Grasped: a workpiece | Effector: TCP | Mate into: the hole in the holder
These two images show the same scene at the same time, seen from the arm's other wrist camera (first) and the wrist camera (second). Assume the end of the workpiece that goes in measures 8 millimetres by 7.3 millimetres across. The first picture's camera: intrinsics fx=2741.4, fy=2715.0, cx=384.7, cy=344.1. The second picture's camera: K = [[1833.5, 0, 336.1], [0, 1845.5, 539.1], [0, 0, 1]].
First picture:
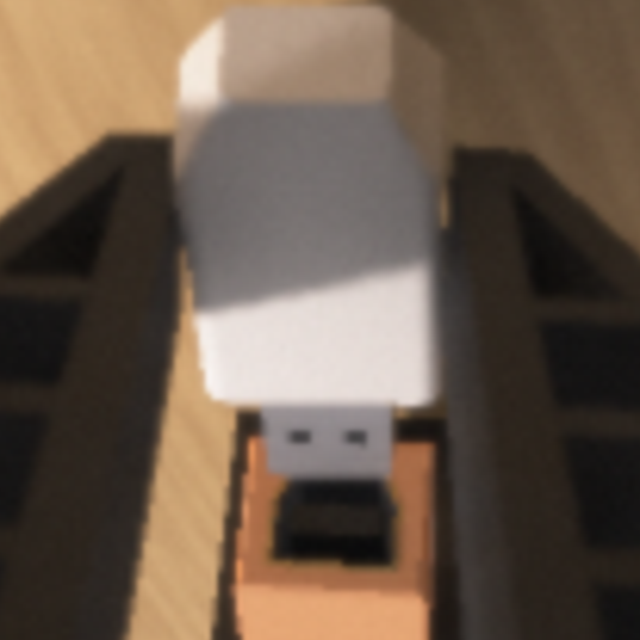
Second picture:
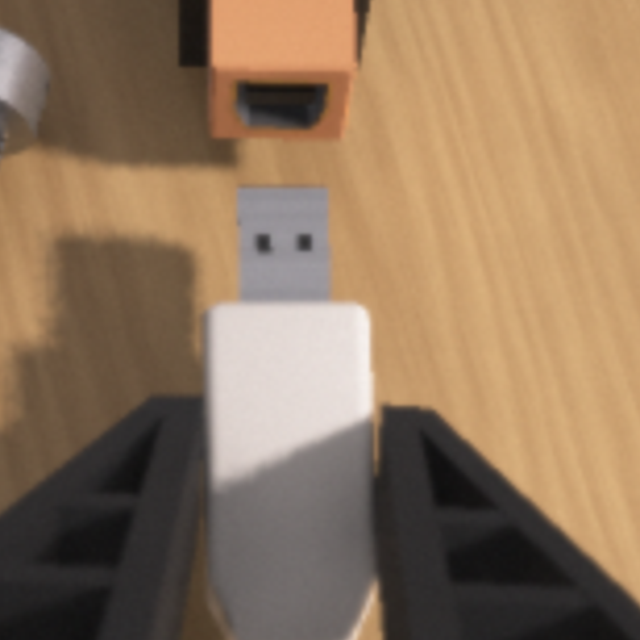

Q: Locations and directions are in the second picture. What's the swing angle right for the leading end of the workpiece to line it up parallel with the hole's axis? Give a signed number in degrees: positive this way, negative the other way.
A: 0

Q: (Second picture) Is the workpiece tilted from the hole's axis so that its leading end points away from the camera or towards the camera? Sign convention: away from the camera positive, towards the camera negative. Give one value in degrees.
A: 0

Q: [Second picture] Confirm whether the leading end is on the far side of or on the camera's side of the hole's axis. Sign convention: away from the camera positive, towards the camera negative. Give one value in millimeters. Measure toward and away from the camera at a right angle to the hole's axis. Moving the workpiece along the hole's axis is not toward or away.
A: 1.8
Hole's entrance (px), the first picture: (335, 514)
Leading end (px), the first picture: (333, 428)
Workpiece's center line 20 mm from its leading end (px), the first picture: (321, 271)
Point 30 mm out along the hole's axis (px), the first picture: (318, 289)
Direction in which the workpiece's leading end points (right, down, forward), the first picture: [0.02, 0.50, 0.87]
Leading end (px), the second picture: (281, 205)
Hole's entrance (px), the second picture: (280, 105)
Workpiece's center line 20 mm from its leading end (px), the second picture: (286, 410)
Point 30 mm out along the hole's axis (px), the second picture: (288, 410)
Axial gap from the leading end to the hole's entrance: 9.2 mm
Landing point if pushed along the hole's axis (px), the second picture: (279, 116)
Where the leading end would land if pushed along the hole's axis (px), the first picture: (337, 491)
